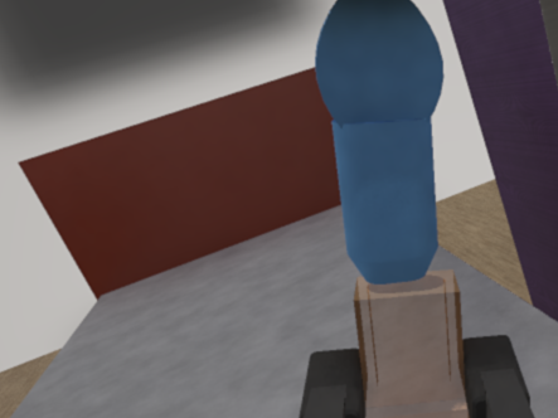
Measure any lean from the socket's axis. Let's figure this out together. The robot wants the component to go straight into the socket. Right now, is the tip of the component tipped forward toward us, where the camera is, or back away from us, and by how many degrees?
Back away from us, 3.5 degrees.
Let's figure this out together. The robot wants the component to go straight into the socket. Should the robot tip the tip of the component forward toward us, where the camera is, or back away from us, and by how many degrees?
Forward toward us, 3.5 degrees.
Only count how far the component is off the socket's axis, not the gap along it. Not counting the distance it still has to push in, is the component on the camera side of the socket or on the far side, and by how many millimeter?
On the camera side, 17 mm.
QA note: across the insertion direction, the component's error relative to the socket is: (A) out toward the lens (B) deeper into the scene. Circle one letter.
A
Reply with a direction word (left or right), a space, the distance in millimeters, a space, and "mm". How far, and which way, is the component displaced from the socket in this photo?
left 2 mm
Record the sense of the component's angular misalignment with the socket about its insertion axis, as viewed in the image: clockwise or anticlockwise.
anticlockwise
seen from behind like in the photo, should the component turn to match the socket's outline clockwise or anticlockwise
clockwise
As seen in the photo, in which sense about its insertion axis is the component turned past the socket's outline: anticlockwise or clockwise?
anticlockwise
